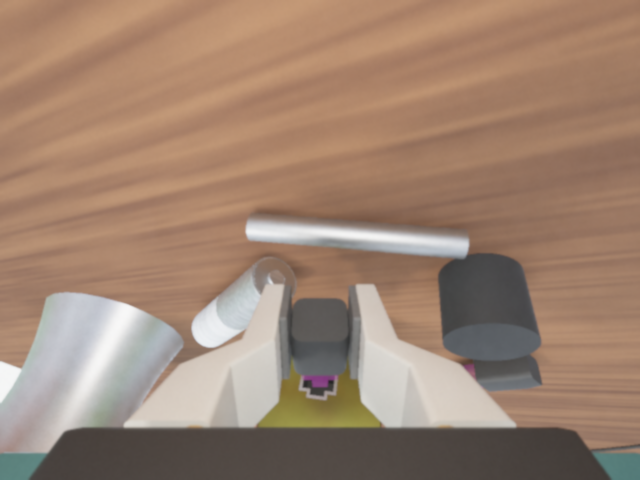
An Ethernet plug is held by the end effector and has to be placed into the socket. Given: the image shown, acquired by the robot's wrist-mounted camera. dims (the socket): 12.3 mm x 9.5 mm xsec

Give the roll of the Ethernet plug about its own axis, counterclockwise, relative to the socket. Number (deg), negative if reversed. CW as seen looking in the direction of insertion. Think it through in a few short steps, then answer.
Across its tip, its midline runs from [303, 370] to [336, 370]
Matched to the socket, that would run from [303, 367] to [336, 372]
So it's rolled about 8° counterclockwise
Answer: 8

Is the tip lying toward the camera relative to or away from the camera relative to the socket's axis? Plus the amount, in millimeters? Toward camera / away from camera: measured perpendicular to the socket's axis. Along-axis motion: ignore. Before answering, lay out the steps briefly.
Tip at [320, 370], socket at [318, 380]
Gap along the axis ≈ 21.0 mm
Pushed straight in, it lands at [322, 388]
Its miss has a component of 8.5 px toward the camera
Scale that way ≈ 2.64 px/mm
Offset = 8.5 / 2.64 = 3.2 mm
Answer: toward, 3.2 mm

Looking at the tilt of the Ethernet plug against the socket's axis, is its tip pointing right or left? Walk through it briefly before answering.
Tip at [320, 370]
30 mm back along its center line: [320, 333]
If it were straight, that would be at [314, 333]
The difference has a component of 5.3 px right
At about 3.64 px/mm, that's 5.3 / 3.64 = 1.5 mm
Its back end leans asin(1.5 / 30) = 3° that way, so its tip points left
Answer: left
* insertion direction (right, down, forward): [0.05, 0.62, 0.78]
